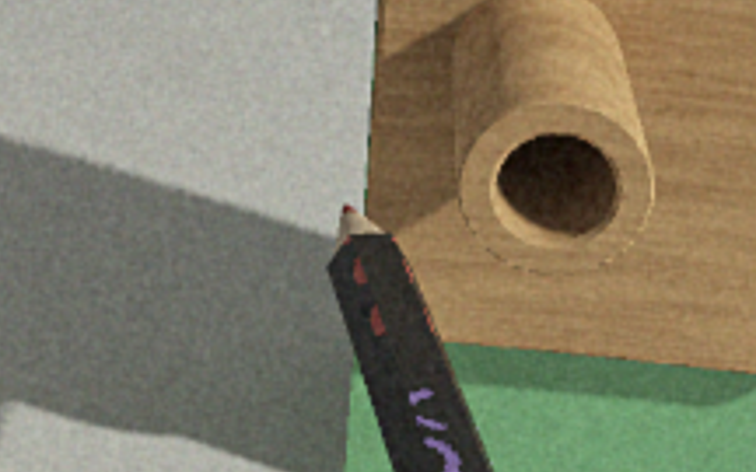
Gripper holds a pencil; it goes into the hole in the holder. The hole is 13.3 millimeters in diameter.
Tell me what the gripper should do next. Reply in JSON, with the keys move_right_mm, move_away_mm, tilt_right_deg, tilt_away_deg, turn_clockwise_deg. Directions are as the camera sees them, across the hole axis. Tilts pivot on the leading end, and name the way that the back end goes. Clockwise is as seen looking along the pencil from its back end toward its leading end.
{"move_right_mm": 22.6, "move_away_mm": 2.9, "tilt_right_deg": -12, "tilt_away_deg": -1, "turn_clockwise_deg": 0}
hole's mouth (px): [556, 190]
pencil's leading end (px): [346, 207]
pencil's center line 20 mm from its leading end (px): [380, 298]
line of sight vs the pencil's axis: 28°
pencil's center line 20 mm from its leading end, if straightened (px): [337, 298]
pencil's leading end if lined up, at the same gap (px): [561, 230]
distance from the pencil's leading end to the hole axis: 22.8 mm
